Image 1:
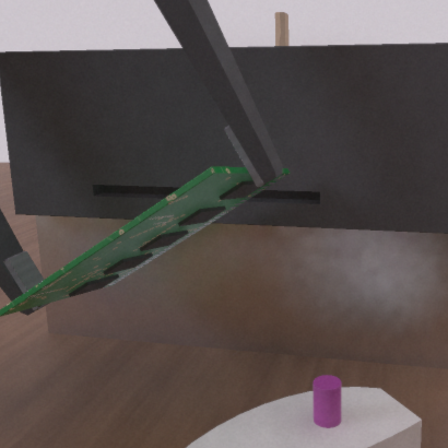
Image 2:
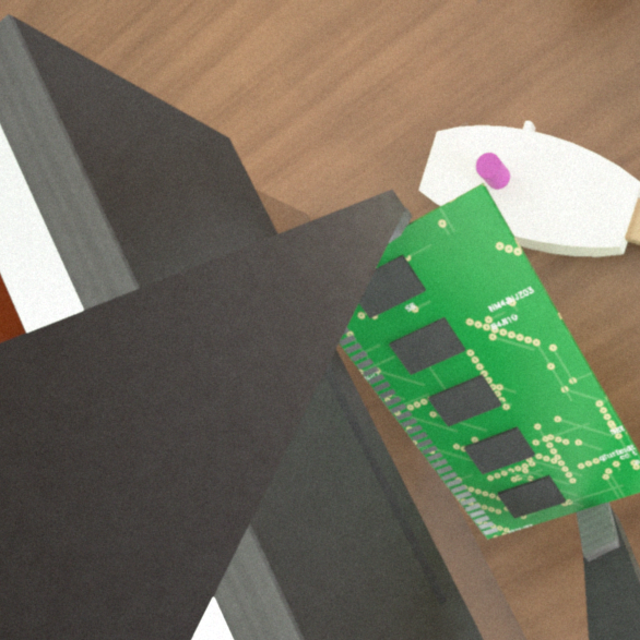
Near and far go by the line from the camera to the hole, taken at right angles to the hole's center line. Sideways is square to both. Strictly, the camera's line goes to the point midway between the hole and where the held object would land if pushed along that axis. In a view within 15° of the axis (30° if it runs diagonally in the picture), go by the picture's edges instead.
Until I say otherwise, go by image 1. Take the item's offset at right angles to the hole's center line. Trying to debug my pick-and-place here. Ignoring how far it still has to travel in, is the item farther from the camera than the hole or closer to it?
Farther

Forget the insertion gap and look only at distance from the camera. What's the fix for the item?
Move it toward the camera.

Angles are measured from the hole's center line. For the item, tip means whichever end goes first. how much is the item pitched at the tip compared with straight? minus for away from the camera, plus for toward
+3°

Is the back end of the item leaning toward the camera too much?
No

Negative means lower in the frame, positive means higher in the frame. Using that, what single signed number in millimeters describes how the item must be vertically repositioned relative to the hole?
+8.5 mm

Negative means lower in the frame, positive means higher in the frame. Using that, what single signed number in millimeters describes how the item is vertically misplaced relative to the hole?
-8.5 mm

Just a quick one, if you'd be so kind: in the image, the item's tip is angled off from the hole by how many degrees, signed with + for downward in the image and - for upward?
+12°

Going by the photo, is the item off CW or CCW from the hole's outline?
It's off 32° CCW.

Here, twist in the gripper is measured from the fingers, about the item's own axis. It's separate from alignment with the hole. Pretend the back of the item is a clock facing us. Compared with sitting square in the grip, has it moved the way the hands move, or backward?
It has moved backward, 3°.

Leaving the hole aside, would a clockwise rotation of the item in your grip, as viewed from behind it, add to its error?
No

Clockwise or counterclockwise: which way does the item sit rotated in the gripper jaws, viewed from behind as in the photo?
Counterclockwise
